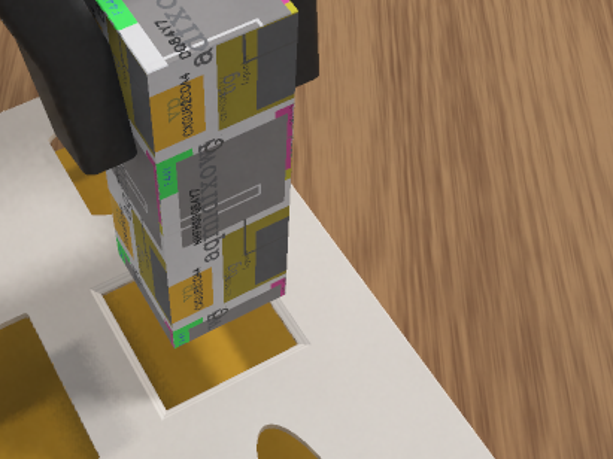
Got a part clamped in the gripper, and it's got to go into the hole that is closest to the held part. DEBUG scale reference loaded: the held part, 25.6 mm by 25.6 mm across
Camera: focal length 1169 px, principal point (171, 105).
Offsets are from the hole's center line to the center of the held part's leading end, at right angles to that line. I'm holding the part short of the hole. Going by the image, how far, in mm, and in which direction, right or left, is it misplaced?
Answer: 1 mm, right
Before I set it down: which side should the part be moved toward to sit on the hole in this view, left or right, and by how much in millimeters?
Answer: Left, 1 millimeter
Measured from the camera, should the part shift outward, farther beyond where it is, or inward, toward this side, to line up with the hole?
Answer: Outward
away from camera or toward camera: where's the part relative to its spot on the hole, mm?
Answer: toward camera, 2 mm
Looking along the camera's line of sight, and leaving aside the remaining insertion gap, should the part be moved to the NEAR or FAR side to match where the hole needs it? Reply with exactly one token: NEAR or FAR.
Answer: FAR
